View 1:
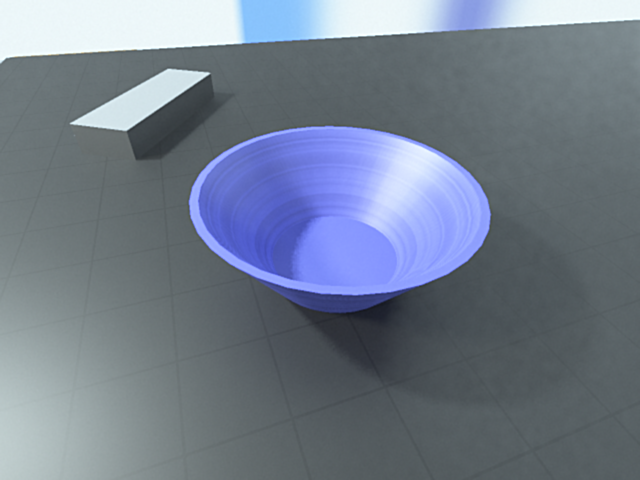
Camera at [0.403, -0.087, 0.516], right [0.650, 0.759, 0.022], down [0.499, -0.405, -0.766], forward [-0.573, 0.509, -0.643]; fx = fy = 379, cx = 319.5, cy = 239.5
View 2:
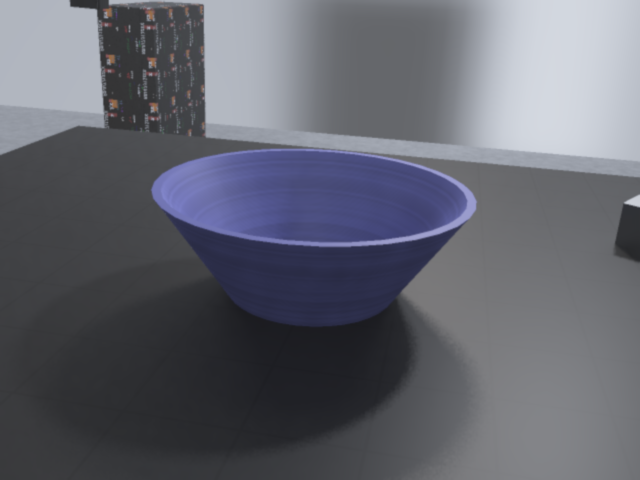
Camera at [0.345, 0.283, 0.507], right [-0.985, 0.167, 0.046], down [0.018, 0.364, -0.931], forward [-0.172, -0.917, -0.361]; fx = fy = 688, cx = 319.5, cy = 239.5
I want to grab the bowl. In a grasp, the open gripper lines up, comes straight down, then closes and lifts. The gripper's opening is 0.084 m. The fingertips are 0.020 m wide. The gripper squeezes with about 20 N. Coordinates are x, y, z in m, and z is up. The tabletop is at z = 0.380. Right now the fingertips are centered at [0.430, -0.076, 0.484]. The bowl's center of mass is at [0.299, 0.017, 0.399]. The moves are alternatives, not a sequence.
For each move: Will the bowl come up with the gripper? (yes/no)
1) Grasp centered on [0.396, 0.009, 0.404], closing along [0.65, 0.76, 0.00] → no
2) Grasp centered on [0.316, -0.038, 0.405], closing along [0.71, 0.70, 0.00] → no
